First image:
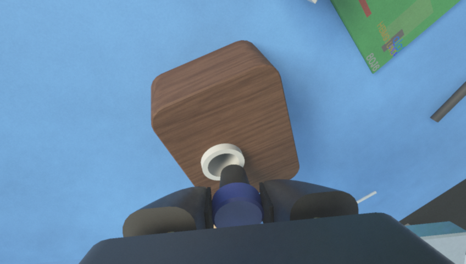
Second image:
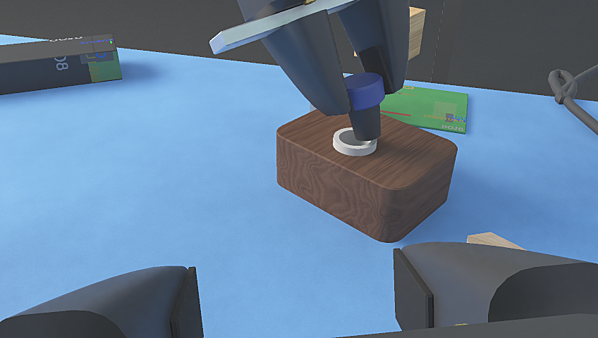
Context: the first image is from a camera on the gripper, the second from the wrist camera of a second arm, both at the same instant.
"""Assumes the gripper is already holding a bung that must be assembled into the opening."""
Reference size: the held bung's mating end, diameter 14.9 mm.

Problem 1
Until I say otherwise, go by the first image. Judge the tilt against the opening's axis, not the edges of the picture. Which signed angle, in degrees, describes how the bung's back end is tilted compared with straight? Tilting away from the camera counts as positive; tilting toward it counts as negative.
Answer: -11°
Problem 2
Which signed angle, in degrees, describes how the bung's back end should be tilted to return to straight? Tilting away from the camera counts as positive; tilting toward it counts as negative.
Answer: +11°
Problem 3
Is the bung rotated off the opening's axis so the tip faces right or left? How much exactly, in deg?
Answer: right, 8°
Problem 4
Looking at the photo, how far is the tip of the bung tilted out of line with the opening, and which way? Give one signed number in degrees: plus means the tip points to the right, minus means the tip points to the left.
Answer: 8°
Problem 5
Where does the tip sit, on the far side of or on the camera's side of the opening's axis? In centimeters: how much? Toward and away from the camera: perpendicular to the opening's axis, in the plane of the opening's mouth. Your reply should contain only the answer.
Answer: far side, 0.53 cm
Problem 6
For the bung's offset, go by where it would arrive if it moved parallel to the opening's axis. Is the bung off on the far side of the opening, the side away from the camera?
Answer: Yes
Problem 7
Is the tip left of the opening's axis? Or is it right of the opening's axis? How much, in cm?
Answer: right, 0.30 cm
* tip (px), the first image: [233, 174]
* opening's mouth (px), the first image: [223, 165]
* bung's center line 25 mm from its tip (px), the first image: [237, 213]
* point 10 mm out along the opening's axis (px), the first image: [228, 180]
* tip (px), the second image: [368, 135]
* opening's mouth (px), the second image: [355, 137]
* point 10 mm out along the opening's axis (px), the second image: [356, 119]
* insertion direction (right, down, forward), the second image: [-0.01, 0.84, 0.53]
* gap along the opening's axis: 0.27 cm
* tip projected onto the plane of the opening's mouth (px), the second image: [367, 140]
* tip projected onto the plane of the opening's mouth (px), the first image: [231, 170]
